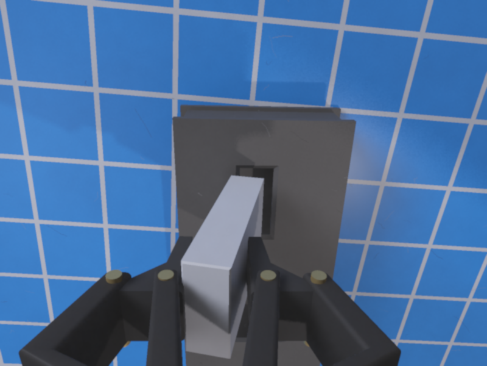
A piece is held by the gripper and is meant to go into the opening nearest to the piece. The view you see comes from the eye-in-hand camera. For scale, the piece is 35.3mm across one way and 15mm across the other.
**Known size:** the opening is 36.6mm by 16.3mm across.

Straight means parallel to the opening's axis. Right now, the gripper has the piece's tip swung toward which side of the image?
Right
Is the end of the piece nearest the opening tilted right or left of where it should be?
right
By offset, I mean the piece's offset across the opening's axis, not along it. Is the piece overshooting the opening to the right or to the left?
left
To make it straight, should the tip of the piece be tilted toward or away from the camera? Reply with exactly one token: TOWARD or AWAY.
TOWARD
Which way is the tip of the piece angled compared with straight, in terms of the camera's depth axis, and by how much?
Away from the camera, 2°
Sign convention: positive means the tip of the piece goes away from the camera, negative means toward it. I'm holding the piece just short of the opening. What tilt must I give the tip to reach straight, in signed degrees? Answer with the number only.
-2
